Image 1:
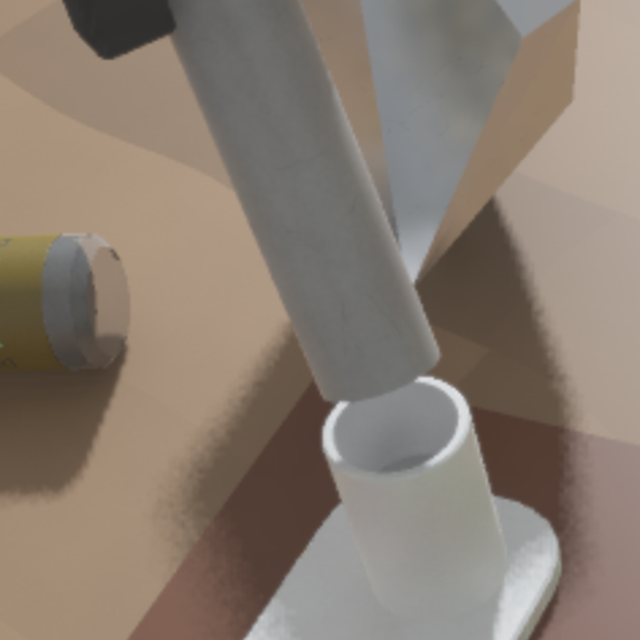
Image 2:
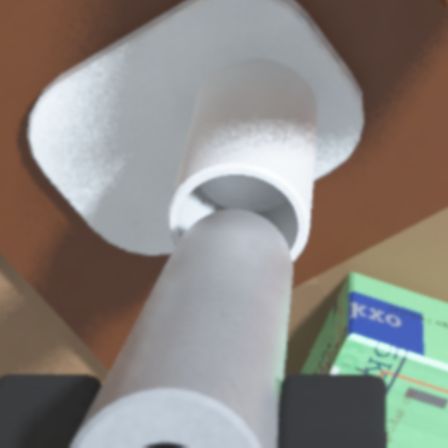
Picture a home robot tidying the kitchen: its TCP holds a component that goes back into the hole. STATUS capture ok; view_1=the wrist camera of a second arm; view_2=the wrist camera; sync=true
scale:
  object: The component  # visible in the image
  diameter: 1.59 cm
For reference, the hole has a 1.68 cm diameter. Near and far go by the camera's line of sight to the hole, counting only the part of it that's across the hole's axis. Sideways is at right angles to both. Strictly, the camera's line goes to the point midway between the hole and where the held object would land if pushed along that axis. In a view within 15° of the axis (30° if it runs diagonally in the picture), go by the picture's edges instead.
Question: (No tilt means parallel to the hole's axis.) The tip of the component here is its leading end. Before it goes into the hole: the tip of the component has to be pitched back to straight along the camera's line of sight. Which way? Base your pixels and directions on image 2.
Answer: Toward the lens
